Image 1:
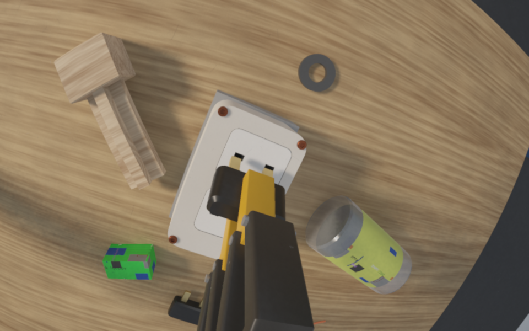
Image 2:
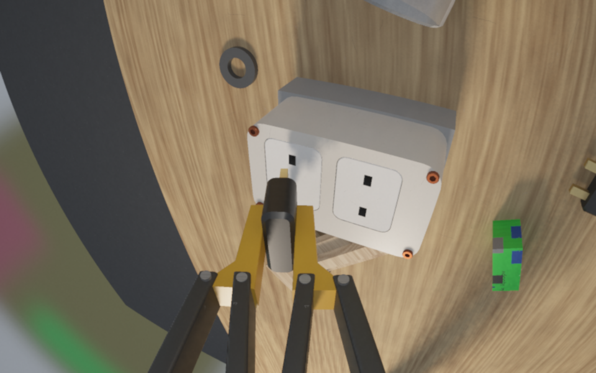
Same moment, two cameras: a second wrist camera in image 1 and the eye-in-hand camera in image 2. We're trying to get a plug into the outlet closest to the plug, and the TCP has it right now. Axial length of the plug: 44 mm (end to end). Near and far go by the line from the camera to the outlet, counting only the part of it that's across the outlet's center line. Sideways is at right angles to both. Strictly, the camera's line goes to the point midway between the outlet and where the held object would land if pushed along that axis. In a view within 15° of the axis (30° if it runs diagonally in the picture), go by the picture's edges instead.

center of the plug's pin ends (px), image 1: (251, 165)
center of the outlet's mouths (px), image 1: (254, 162)
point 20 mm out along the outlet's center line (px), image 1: (257, 172)
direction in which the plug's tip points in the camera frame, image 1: [0.03, -0.63, 0.77]
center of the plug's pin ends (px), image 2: (285, 188)
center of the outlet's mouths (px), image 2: (292, 175)
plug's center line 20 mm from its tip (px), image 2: (283, 212)
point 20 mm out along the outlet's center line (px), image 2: (276, 196)
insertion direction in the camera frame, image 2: [0.43, -0.56, 0.71]
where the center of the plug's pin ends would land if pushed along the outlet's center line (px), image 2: (292, 179)
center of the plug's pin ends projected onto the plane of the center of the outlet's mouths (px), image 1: (250, 161)
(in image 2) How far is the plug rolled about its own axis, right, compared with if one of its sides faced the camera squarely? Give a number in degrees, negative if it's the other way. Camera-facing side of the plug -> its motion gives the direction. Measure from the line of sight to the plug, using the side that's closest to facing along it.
-7
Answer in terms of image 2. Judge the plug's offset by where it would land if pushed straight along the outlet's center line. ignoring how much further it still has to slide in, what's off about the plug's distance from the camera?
it's too far
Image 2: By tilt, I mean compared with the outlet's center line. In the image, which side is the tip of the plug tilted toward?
Left
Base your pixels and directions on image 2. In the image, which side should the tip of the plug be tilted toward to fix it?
Right
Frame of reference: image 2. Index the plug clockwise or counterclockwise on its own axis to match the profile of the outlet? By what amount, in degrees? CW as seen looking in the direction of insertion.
clockwise, 1°
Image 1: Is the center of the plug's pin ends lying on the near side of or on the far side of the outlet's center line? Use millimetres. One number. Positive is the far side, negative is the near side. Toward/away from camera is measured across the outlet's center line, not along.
-2.0
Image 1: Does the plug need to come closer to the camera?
No.
